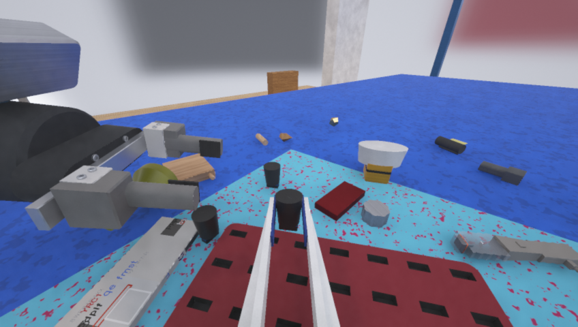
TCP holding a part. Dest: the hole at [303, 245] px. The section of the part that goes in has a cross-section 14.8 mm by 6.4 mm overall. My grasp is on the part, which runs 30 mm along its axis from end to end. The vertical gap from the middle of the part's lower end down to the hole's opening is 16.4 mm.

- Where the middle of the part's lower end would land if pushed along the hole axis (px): [288, 241]
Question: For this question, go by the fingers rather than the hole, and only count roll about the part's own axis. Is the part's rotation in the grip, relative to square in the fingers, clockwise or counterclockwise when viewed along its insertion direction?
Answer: Clockwise
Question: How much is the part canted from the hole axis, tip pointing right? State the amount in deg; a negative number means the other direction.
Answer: 0
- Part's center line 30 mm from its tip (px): [289, 195]
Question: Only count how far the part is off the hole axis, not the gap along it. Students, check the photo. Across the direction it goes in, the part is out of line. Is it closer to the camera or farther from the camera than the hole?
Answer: Farther
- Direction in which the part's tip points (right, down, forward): [-0.01, 0.92, 0.40]
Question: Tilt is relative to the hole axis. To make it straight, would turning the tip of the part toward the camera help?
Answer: No
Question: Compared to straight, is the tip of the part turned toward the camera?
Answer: Yes
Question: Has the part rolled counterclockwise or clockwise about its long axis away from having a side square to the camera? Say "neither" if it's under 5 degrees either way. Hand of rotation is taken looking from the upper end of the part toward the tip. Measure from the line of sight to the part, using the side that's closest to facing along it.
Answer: Clockwise
